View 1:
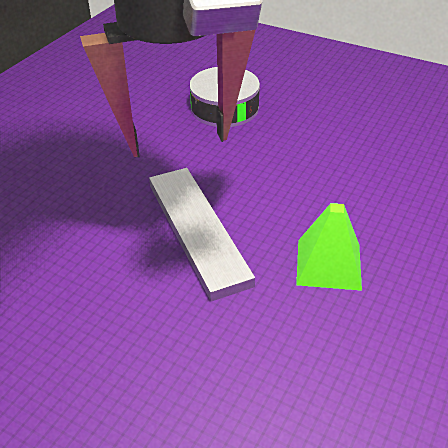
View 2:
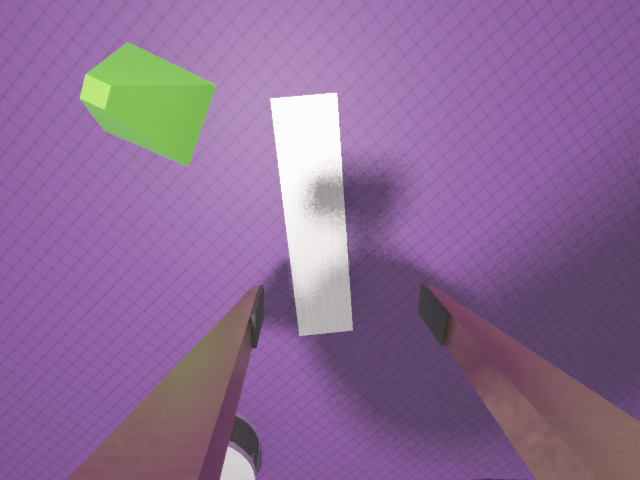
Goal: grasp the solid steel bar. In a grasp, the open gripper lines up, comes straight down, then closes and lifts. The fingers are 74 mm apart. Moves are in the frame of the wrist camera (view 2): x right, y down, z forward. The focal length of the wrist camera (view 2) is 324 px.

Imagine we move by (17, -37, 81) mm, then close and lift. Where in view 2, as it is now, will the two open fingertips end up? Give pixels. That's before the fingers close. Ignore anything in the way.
(307, 227) and (408, 227)

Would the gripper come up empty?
Yes
